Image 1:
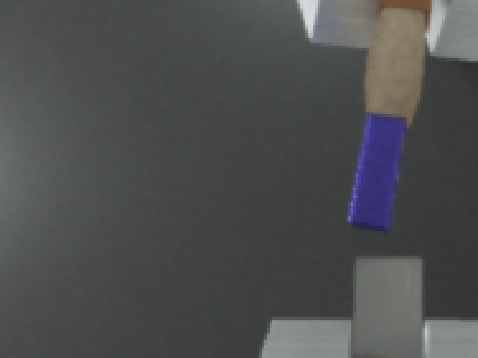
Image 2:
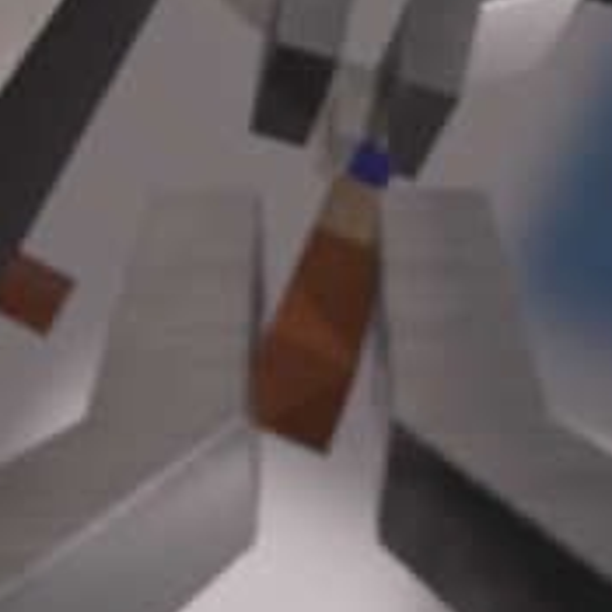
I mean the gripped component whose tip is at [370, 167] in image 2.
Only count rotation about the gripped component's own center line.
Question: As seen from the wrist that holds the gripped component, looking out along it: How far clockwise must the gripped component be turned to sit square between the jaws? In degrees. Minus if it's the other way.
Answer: -18.4
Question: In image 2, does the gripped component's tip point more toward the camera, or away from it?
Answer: Away
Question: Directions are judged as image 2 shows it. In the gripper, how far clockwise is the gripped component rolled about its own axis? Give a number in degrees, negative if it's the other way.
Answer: 18.4
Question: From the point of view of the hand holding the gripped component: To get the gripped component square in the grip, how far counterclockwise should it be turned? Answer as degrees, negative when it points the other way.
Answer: 18.4
